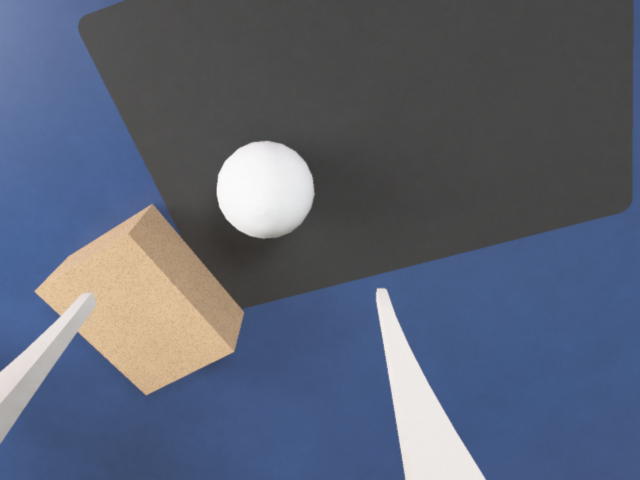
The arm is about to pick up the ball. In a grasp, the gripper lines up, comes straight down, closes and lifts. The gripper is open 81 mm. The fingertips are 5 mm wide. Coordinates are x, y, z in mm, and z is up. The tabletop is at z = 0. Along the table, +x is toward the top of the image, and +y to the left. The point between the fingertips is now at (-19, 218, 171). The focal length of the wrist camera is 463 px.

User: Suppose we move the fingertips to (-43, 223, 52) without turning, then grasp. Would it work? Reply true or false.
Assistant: false

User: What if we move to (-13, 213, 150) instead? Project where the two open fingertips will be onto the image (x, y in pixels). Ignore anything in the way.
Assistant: (133, 245) and (385, 241)

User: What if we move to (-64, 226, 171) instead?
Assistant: (101, 408) and (344, 405)

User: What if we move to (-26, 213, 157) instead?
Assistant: (132, 290) and (386, 286)

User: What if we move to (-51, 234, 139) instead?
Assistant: (107, 319) and (320, 316)

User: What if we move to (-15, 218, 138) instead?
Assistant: (134, 233) and (367, 230)

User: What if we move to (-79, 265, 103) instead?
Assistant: (87, 318) and (256, 316)

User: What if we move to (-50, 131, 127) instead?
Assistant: (376, 298) and (580, 295)

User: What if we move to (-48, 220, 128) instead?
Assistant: (152, 297) and (355, 294)
